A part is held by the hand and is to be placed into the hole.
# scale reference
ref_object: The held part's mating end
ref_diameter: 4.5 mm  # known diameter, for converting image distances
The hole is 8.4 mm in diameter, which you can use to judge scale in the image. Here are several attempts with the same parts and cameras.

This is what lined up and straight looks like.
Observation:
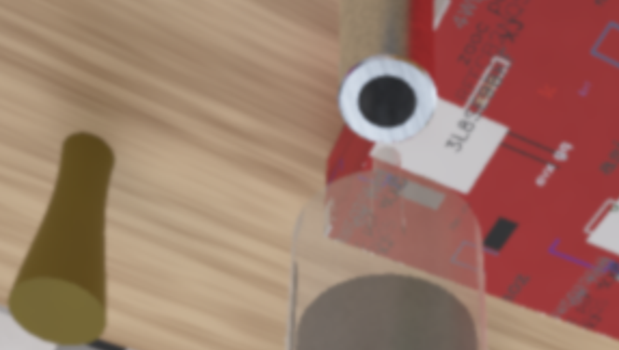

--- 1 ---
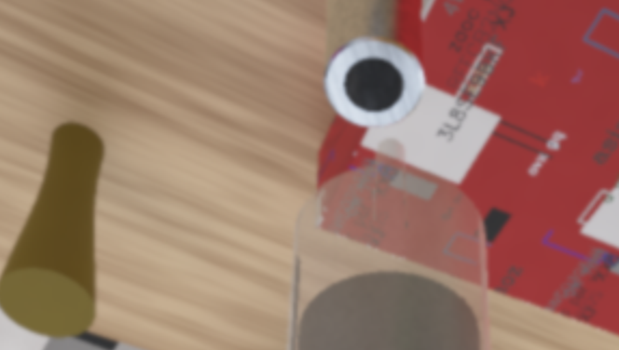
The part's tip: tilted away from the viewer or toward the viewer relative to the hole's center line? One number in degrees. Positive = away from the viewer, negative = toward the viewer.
-1
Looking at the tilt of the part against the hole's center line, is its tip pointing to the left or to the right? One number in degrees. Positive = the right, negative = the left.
0
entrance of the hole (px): [373, 85]
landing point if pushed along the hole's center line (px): [390, 93]

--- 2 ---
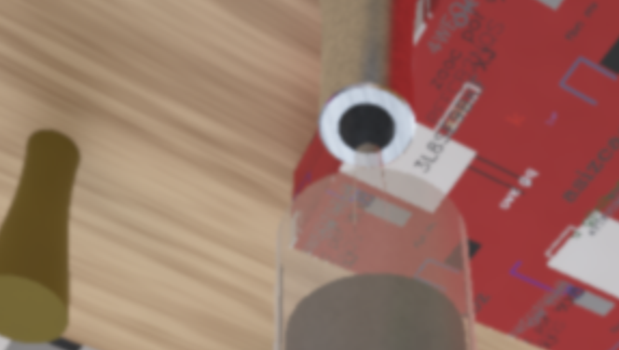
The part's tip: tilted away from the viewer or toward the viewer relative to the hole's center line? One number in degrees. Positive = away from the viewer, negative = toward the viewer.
0
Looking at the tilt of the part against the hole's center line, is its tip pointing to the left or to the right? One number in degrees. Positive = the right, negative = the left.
-2
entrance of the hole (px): [366, 128]
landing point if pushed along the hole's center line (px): [369, 101]

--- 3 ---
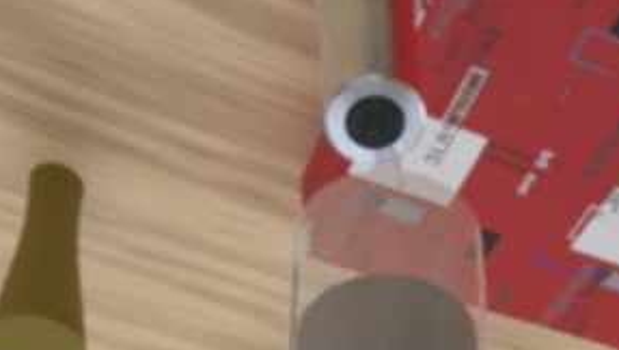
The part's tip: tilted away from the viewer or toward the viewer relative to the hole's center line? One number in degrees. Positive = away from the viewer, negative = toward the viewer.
0
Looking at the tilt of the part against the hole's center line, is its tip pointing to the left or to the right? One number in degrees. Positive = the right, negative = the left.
+3
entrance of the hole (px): [375, 123]
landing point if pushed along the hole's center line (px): [385, 134]

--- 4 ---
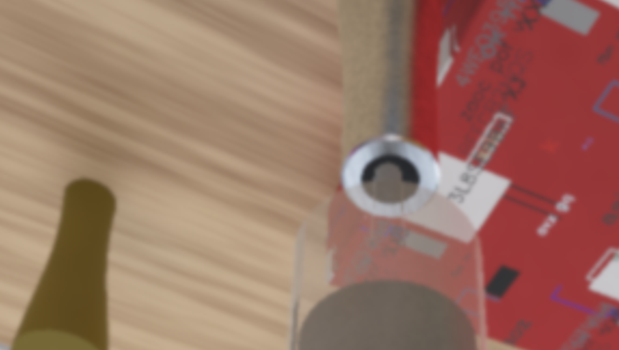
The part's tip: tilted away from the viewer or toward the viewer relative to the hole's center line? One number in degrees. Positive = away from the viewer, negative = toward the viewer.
+3
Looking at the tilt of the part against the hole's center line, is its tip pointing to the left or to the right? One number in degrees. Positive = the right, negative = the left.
0
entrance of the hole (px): [390, 179]
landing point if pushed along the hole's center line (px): [388, 165]

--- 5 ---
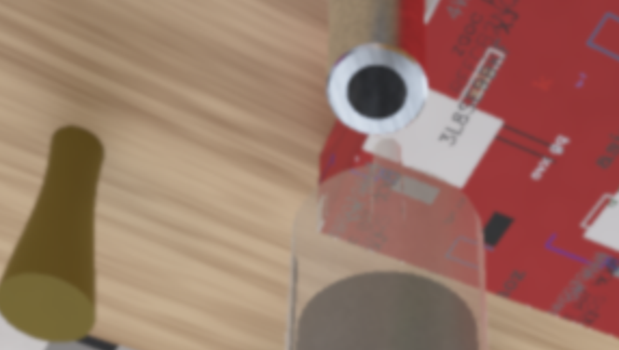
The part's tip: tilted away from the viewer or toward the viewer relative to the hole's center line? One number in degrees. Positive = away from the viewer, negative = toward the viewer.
-1
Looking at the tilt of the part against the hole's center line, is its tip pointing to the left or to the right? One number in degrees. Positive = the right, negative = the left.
0
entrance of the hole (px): [376, 92]
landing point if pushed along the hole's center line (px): [387, 103]
